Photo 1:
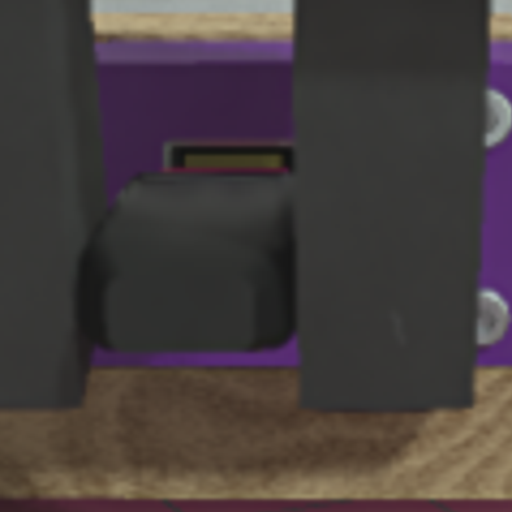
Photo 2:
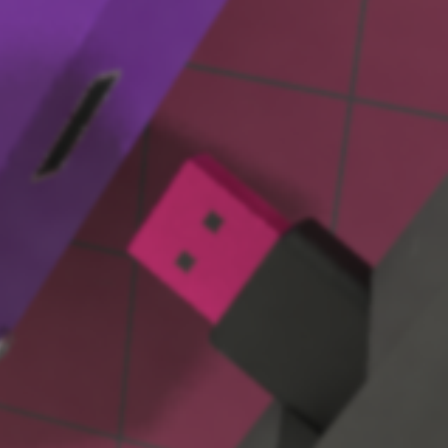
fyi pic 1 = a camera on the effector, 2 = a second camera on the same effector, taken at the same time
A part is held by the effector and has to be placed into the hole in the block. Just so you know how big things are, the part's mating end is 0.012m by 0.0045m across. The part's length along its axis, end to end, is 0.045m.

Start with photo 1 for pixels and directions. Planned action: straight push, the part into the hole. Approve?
Yes. It's lined up and straight, so push it straight in.
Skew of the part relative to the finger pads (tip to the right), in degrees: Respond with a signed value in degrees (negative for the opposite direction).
0
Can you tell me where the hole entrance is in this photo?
(232, 171)
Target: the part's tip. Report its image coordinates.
(224, 193)
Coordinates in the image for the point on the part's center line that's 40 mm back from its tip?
(186, 297)
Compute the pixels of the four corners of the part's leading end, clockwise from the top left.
(159, 169), (289, 169), (289, 217), (160, 217)
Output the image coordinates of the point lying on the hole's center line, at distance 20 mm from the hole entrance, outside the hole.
(218, 211)
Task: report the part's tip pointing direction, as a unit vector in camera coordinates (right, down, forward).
[0.00, -0.21, 0.98]
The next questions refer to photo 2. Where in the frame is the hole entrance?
(75, 126)
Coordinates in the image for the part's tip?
(164, 200)
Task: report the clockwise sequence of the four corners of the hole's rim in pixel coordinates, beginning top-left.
(94, 80), (117, 74), (58, 169), (33, 178)
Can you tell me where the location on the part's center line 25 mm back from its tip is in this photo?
(357, 360)
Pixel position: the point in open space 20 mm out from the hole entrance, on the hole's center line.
(228, 253)
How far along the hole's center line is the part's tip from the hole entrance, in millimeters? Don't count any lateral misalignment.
12 mm
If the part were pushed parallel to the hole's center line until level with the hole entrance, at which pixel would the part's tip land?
(75, 126)
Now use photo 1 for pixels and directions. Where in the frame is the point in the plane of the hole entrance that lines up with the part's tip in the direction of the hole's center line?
(232, 171)
